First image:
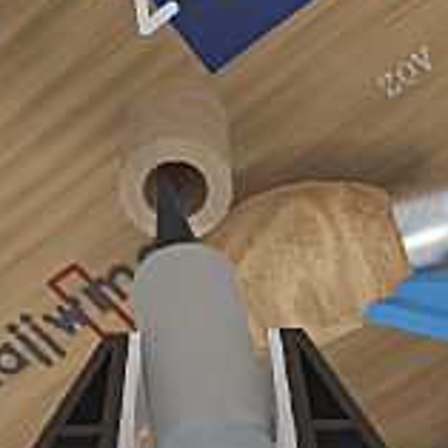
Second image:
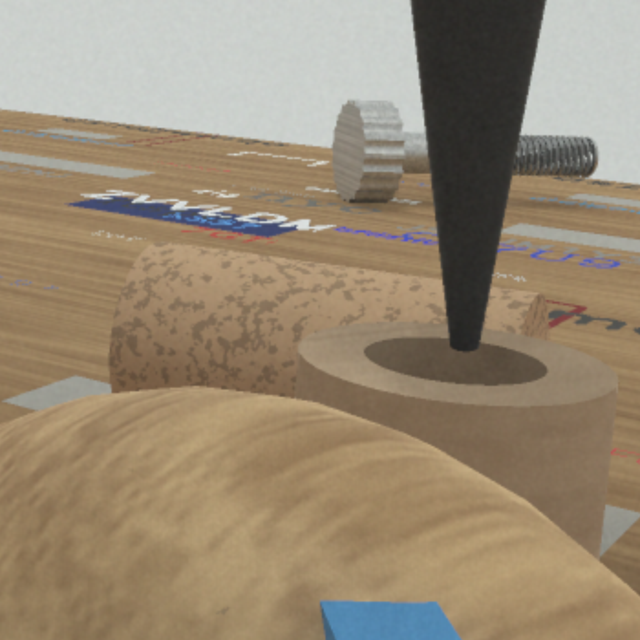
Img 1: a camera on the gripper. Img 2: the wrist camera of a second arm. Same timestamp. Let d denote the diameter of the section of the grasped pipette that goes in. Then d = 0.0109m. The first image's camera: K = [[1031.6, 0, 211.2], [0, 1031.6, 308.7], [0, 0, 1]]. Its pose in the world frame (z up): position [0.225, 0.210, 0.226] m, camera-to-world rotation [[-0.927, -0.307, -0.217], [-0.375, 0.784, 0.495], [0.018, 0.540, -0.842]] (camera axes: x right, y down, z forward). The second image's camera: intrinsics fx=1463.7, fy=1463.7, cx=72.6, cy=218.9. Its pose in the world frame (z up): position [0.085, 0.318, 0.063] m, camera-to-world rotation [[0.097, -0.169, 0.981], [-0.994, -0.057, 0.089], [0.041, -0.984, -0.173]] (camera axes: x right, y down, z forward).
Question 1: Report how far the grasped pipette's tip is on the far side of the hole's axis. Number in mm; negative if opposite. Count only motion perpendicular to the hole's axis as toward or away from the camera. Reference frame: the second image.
3.3
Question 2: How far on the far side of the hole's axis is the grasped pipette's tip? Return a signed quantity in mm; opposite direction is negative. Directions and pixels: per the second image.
3.3
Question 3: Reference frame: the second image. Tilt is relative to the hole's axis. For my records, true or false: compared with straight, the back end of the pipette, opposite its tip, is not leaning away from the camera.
True
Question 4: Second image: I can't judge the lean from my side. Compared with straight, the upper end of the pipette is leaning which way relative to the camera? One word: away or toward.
toward
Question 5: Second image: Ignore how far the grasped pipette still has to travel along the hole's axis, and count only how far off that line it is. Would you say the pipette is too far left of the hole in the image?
No
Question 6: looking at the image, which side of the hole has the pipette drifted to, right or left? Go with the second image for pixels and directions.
right
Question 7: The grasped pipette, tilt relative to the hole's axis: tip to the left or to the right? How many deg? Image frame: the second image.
3 deg right
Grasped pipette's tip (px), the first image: (163, 181)
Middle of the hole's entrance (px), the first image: (175, 190)
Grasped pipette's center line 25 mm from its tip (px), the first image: (178, 255)
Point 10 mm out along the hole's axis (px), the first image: (175, 213)
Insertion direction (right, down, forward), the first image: [-0.02, -0.54, 0.84]
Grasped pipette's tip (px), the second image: (464, 345)
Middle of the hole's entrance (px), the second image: (454, 359)
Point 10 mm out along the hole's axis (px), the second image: (466, 229)
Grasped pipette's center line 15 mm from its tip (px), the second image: (471, 160)
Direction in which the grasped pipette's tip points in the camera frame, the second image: [0.05, 0.94, 0.33]
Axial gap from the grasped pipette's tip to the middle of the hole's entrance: 0.4 mm
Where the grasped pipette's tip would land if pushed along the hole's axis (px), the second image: (464, 350)
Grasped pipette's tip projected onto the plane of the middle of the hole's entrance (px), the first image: (163, 180)
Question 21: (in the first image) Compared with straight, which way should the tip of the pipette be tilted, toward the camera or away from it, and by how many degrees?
Away from the camera, 7°
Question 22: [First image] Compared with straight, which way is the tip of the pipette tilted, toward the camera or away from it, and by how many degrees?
Toward the camera, 7°
